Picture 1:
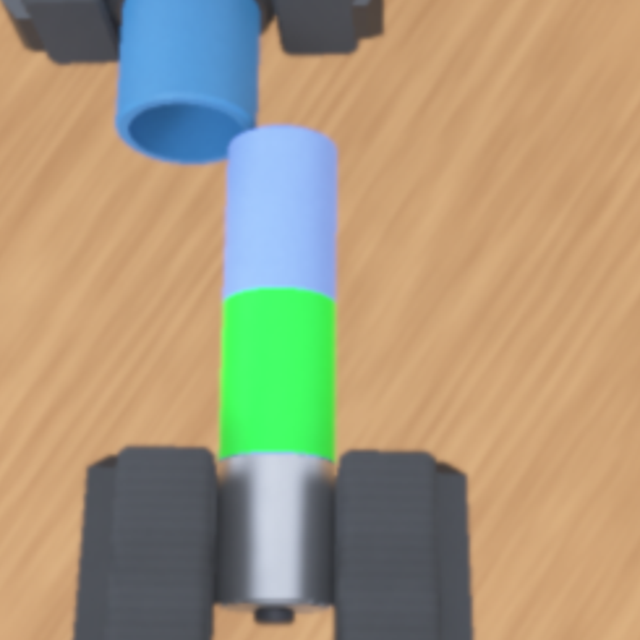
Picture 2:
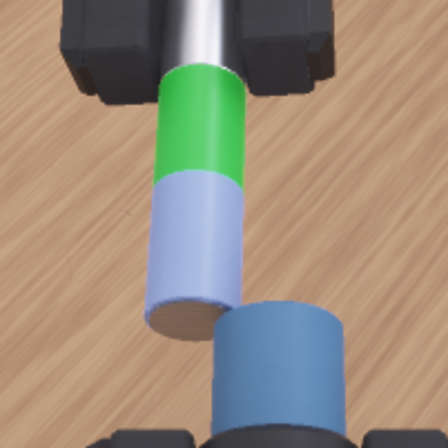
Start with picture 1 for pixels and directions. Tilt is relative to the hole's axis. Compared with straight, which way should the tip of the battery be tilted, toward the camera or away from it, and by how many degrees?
Away from the camera, 3.1°

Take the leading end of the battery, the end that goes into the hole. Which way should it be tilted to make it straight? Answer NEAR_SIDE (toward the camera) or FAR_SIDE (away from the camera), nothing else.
FAR_SIDE

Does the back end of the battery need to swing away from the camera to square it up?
No

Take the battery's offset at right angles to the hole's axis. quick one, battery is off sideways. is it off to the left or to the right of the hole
to the right
